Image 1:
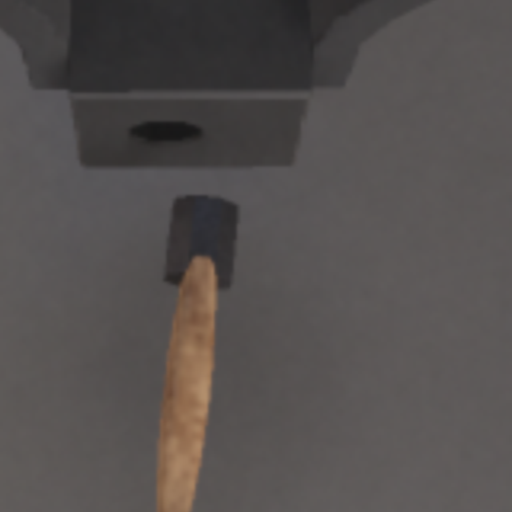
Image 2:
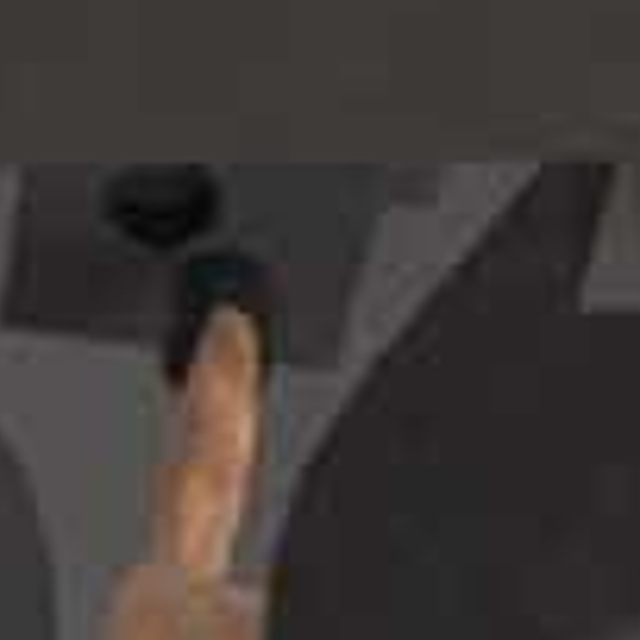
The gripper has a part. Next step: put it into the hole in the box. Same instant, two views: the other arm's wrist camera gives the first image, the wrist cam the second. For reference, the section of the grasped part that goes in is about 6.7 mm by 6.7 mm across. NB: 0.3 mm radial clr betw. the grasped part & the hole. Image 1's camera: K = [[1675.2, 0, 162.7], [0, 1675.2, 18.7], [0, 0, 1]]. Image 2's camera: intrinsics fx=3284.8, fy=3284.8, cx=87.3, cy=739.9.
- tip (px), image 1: [205, 204]
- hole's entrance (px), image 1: [165, 133]
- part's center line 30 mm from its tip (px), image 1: [174, 503]
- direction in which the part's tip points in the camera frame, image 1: [0.11, -0.91, 0.39]
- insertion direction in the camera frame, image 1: [0.00, -0.92, 0.38]
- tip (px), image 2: [226, 289]
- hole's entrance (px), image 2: [162, 207]
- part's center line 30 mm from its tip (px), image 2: [186, 597]
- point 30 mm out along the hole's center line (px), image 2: [171, 512]
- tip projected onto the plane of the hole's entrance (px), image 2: [222, 216]
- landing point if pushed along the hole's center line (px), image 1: [204, 133]

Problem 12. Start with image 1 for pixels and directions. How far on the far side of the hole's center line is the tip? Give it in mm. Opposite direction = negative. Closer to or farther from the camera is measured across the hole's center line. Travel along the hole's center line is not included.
0.1

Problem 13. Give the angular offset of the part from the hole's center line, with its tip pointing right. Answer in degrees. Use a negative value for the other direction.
7

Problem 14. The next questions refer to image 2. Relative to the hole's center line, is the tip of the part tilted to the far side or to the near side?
far side
